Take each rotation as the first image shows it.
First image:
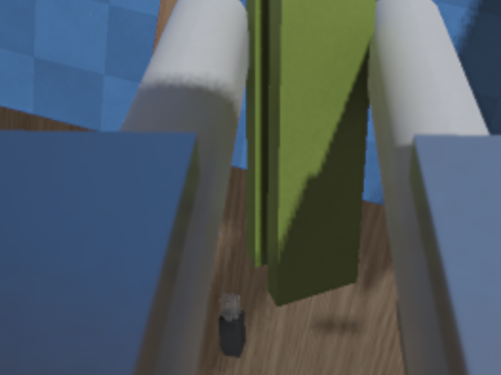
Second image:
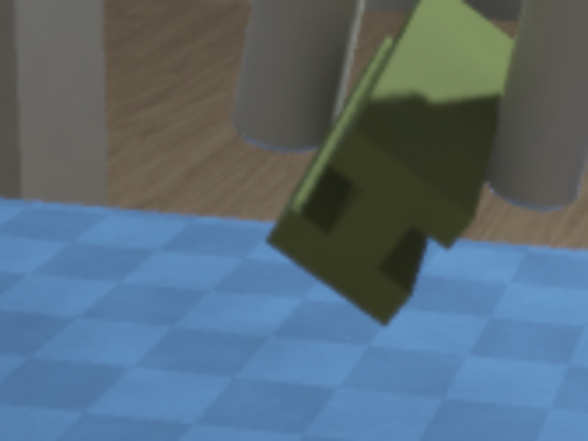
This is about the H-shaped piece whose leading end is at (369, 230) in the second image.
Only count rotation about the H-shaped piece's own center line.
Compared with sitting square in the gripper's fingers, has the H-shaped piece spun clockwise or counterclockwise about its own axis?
counterclockwise
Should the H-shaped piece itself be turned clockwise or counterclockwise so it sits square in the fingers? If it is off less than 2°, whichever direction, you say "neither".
clockwise
